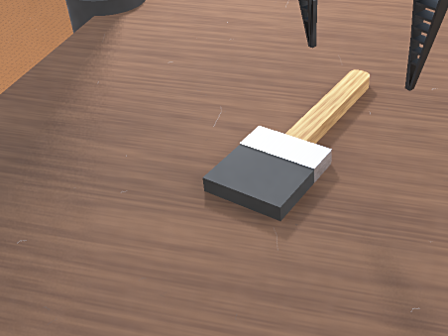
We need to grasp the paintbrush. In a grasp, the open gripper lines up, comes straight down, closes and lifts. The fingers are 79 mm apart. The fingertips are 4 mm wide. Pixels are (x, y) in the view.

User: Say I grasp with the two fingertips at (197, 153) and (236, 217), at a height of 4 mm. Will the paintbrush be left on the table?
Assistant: Yes.
